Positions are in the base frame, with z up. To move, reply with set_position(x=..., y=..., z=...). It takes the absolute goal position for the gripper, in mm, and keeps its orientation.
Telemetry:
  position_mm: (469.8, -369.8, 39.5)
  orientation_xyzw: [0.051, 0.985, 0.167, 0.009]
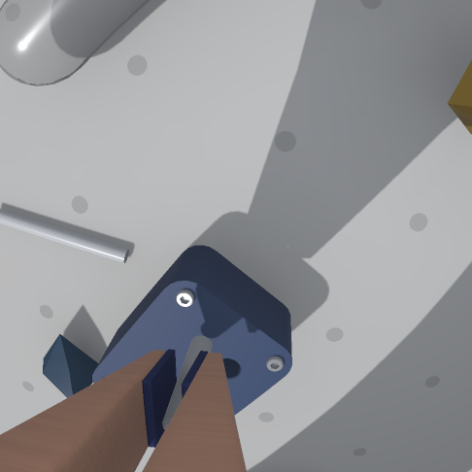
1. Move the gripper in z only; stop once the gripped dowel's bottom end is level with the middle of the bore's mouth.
set_position(x=469.8, y=-369.8, z=36.1)
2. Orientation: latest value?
[0.051, 0.985, 0.167, 0.009]
